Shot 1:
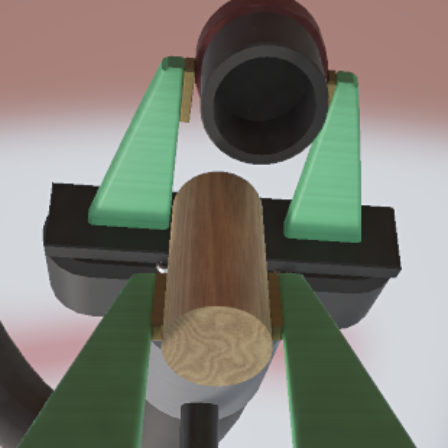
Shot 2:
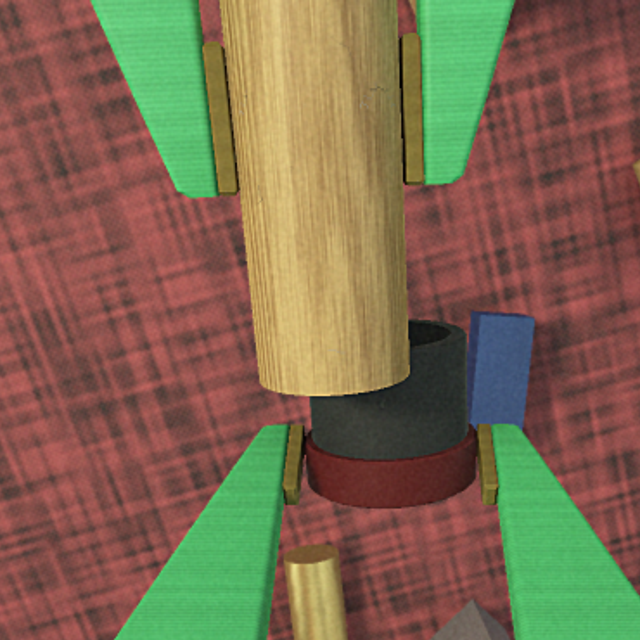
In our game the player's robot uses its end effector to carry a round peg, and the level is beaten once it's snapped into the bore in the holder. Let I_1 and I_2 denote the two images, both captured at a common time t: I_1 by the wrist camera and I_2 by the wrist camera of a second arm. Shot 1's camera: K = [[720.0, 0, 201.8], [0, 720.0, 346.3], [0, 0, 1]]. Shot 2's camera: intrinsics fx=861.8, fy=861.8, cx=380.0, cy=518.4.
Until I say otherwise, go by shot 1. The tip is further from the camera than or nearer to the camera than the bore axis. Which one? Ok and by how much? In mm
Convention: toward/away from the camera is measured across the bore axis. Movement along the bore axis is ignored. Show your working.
Shot 1: tip at [217, 210], bore at [264, 108]
Shot 2: tip at [334, 375], bore at [385, 334]
Let g be the gap along the axis, d the offset away from shot 1's camera, and s the offset to the right in shot 1
s ≈ -10.7 mm
In shot 1 it looks 20.1 mm out along the axis: 0.44 g + 0.9 d + 0.07 s = 20.1
In shot 2 it looks -4.9 mm out along the axis: 0.98 g - 0.2 d + 0.03 s = -4.9
Solving: g = 0.1 mm, d = 23.1 mm
Answer: 23.1 mm further
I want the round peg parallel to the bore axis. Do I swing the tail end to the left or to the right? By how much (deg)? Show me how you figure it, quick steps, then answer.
Tip at [217, 210]
30 mm back along its center line: [217, 298]
If it were straight, that would be at [217, 298]
The difference has a component of 0.0 px to the left
At about 5.21 px/mm, that's 0.0 / 5.21 = 0.0 mm
Its tail end leans asin(0.0 / 30) = 0° that way
Answer: 0°
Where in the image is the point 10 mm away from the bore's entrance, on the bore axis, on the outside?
[266, 132]
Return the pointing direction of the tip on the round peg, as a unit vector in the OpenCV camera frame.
[0.02, -0.69, 0.72]
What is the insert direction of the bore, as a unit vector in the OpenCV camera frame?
[0.02, -0.69, 0.72]
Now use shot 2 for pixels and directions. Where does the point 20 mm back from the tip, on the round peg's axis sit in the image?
[323, 215]
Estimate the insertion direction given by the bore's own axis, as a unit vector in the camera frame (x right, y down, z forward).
[0.05, 0.91, 0.40]
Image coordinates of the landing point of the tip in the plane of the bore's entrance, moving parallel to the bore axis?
[334, 375]
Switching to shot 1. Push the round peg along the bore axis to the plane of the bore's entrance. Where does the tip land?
[217, 210]
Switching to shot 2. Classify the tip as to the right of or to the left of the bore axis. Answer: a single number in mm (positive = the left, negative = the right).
7.6
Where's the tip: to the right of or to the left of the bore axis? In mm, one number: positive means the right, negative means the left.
-7.6
